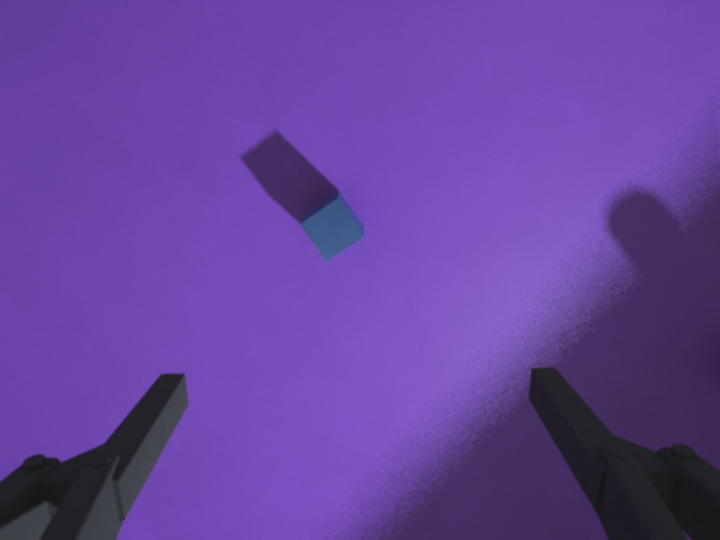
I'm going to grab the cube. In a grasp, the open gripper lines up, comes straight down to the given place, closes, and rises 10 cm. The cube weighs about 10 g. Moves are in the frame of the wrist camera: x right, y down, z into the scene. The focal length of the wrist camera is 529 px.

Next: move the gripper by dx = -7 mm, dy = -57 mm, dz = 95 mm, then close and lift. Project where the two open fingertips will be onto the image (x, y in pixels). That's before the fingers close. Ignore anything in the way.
(236, 232) and (455, 229)

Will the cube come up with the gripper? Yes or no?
Yes
